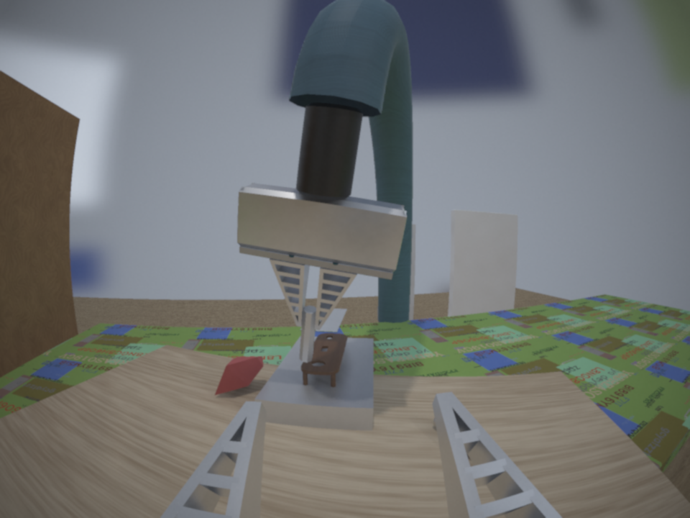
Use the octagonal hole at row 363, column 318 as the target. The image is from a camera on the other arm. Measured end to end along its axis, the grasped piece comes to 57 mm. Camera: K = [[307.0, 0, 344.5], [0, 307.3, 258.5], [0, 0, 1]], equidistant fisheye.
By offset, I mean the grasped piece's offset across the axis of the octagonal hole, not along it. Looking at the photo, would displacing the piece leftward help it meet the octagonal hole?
No

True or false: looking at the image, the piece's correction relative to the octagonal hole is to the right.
True

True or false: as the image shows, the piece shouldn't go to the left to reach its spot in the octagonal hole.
True

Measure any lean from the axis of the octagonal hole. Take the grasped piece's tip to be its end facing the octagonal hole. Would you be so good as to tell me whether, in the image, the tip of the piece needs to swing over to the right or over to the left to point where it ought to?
It needs to swing 6° over to the right.

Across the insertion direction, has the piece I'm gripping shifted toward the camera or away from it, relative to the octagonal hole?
It has shifted toward the camera.

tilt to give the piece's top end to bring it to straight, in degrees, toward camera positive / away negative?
-19°

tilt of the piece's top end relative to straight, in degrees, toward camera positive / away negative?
+19°
